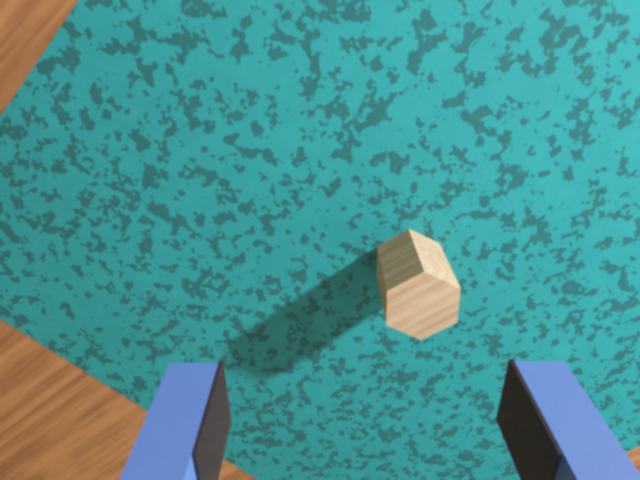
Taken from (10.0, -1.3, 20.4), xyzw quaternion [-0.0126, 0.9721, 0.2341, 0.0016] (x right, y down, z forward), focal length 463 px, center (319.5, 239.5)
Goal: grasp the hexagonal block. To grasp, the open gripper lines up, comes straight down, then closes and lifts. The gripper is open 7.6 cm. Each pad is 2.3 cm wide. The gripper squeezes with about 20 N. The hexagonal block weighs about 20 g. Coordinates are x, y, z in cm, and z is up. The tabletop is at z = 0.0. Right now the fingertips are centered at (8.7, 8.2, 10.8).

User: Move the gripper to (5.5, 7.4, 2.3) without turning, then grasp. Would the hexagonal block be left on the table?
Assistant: Yes.

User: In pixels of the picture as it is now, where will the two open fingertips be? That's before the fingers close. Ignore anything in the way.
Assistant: (336, 232) and (512, 230)
